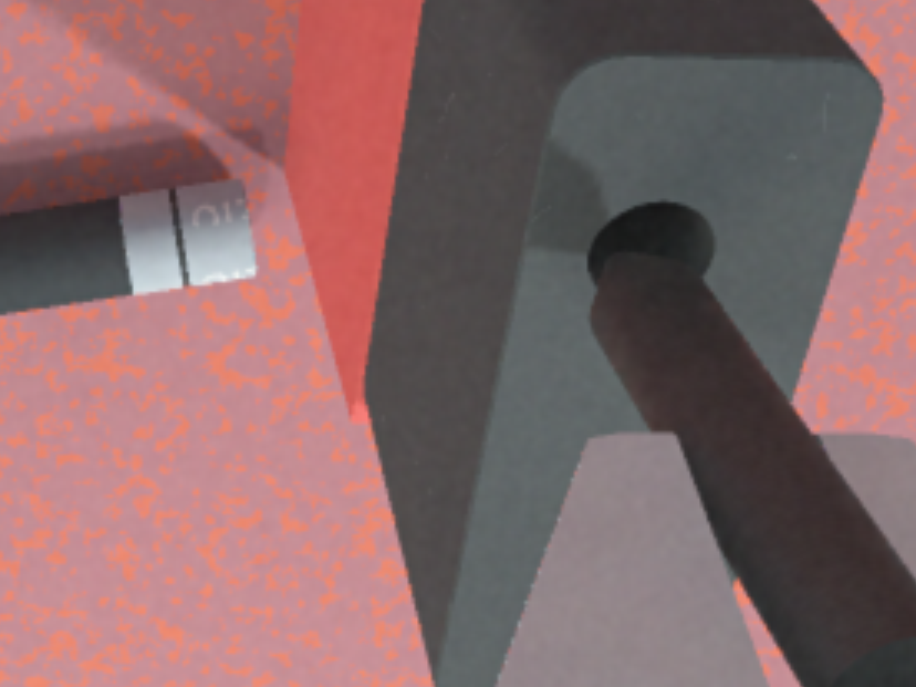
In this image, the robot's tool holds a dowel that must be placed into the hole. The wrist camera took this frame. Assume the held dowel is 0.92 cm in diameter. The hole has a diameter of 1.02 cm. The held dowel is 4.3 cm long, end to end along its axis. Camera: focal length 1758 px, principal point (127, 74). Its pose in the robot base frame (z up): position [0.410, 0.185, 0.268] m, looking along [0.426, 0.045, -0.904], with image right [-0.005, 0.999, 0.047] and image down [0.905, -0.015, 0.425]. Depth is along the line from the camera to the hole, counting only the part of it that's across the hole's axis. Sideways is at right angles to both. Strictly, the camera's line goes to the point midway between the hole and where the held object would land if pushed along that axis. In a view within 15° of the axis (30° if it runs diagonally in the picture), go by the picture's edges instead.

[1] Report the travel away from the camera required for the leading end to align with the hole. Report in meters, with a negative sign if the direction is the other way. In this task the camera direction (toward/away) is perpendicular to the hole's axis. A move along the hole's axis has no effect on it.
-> 0.002
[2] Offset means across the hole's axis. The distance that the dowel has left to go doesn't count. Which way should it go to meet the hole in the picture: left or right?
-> Right
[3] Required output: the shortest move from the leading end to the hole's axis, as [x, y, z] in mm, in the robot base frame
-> [0.2, 3.0, 0.0]
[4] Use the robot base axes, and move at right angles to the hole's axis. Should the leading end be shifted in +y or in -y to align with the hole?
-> +y
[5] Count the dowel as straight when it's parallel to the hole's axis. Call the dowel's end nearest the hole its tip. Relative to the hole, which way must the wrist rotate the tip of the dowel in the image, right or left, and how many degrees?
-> Right, 4.9 degrees
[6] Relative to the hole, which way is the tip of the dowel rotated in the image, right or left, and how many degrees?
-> Left, 4.9 degrees
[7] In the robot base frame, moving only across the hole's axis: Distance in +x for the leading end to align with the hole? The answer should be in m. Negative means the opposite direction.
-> 0.000
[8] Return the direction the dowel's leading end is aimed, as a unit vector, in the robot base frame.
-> [-0.07, -0.09, -0.99]
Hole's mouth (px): (651, 254)
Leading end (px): (620, 265)
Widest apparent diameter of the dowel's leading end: 35 px
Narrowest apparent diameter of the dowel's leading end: 26 px
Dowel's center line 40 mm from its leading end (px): (875, 658)
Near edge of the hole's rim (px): (628, 208)
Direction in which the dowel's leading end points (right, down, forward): [-0.13, -0.49, 0.86]
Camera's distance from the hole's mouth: 14.7 cm
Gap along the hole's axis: 0.002 m
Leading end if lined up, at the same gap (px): (657, 267)
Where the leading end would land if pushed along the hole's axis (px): (614, 252)
